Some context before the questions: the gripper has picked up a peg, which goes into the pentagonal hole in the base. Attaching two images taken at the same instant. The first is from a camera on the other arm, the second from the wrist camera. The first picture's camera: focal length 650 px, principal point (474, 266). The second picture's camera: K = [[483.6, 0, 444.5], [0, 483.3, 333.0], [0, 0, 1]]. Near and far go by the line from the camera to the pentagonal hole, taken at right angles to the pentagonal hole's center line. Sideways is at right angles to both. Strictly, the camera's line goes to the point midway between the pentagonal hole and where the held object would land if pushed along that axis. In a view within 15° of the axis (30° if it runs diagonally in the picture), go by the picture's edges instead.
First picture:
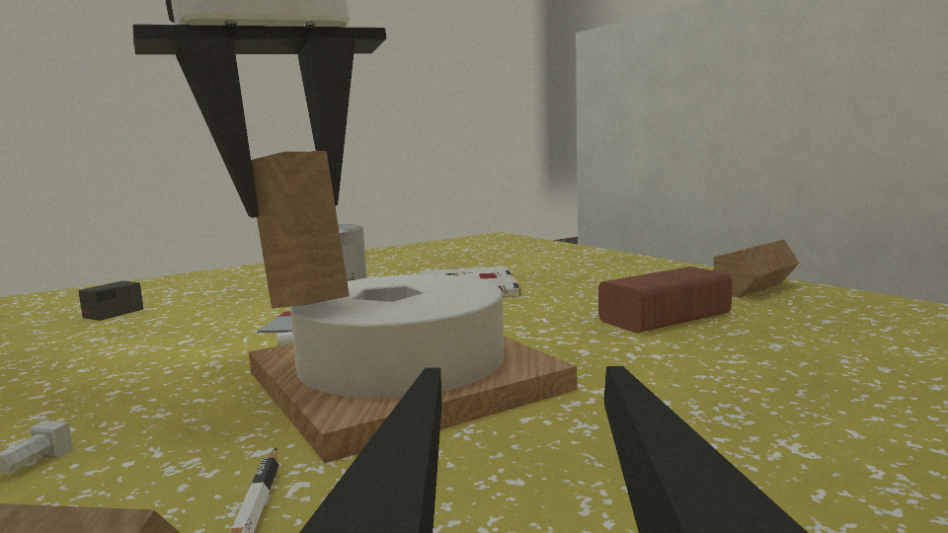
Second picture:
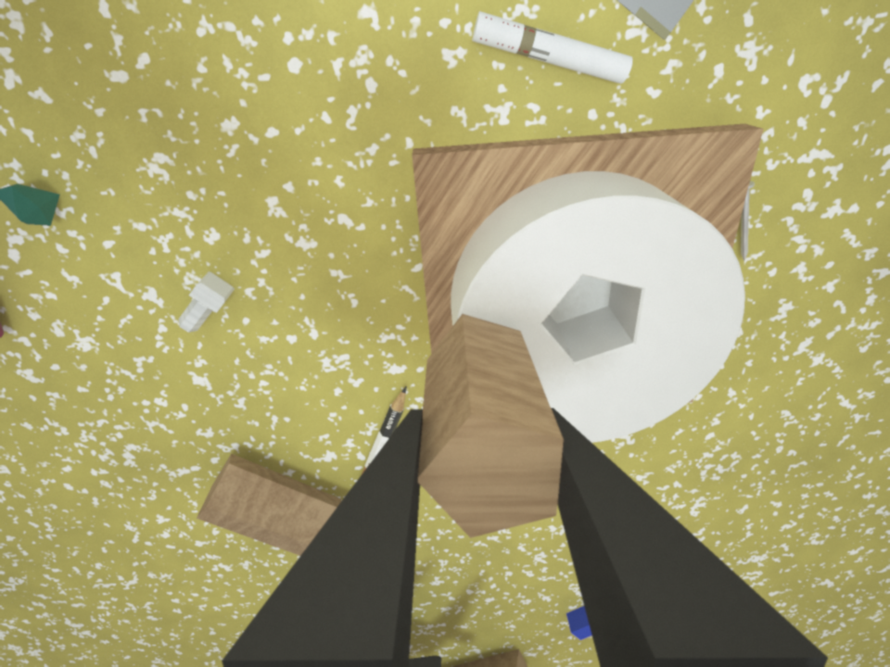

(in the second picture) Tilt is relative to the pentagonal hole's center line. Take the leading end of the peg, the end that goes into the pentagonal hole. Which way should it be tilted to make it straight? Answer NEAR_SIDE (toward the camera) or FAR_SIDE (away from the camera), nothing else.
NEAR_SIDE
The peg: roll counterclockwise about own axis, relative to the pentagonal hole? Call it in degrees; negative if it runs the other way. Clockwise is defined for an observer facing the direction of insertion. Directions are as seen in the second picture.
-3
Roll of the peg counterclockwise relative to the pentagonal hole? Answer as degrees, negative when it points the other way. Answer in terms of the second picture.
-3
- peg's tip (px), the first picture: (312, 301)
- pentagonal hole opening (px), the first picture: (388, 293)
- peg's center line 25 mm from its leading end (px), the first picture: (303, 248)
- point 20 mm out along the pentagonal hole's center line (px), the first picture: (385, 255)
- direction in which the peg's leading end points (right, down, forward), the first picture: [0.15, 0.99, 0.05]
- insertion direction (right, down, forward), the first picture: [0.04, 0.98, 0.19]
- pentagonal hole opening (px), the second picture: (595, 320)
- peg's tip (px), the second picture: (478, 359)
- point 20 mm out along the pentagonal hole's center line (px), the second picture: (613, 351)
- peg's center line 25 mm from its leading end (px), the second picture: (482, 391)
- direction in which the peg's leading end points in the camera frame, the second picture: [0.00, -0.37, 0.93]
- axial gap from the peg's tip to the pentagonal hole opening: 4.5 mm
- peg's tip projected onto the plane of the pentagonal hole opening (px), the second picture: (477, 352)
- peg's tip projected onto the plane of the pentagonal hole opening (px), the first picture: (312, 310)
